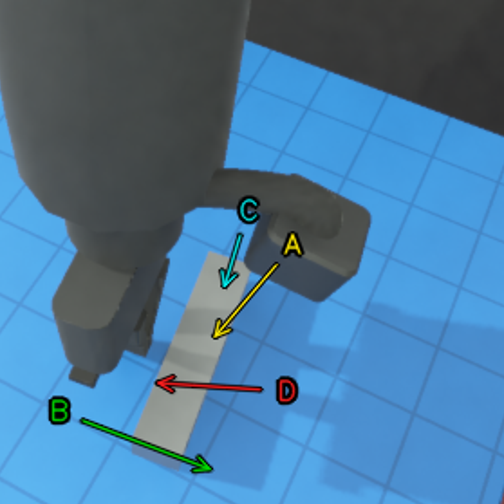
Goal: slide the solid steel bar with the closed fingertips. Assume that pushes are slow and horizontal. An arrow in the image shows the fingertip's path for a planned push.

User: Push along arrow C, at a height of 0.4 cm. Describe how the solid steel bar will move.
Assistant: It slides along with almost no turn.
